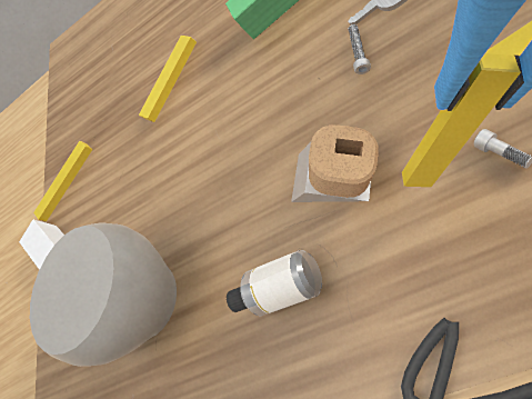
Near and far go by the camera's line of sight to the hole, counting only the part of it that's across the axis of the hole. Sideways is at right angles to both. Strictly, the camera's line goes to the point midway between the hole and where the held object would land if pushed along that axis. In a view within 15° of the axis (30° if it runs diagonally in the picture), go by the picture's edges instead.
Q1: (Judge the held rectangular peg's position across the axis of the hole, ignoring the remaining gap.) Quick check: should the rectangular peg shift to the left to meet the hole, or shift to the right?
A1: It should shift to the left.
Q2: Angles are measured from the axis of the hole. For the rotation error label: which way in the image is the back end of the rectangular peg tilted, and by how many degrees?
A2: Right, 1.8°
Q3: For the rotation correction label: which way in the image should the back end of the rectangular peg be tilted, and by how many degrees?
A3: Left, 1.8°
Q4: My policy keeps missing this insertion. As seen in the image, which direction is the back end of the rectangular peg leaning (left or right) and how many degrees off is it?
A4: Right, 1.8 degrees
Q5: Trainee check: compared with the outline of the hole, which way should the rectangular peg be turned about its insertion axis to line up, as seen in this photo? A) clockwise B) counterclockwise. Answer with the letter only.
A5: A
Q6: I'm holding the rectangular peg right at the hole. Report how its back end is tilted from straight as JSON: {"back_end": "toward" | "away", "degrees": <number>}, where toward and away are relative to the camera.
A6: {"back_end": "away", "degrees": 14.4}
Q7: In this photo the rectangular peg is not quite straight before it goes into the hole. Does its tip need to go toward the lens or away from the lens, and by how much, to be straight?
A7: Away from the lens, 14.4°
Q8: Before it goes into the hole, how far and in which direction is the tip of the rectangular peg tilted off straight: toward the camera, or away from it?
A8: 14.4° toward the camera
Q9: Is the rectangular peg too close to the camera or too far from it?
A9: Too close
